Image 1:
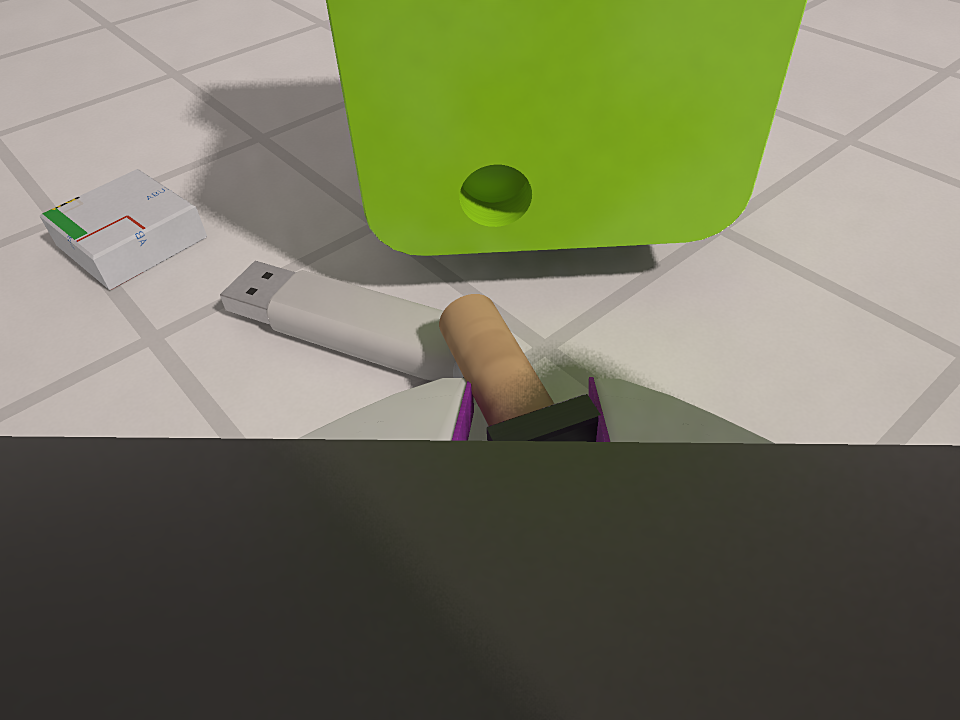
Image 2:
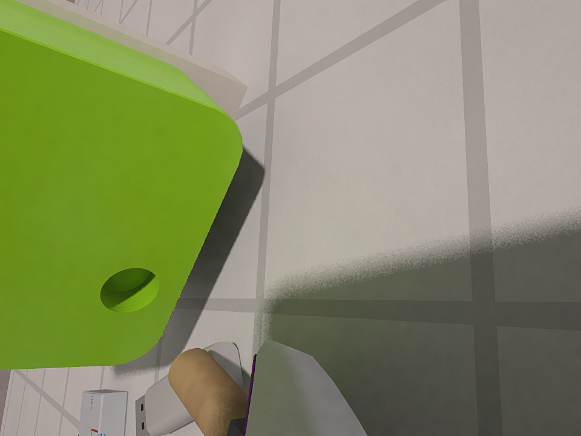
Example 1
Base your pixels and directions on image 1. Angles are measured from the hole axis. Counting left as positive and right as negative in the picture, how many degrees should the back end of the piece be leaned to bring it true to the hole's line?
18.8°
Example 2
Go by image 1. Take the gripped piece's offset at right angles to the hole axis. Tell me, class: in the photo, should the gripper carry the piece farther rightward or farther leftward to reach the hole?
It should carry it farther rightward.
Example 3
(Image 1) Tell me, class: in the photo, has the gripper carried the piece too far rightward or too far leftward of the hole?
It has carried it too far leftward.
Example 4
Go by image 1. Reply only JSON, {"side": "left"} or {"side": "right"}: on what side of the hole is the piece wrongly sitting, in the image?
{"side": "left"}
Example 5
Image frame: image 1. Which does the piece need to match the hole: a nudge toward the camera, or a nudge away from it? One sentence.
It needs a nudge toward the camera.
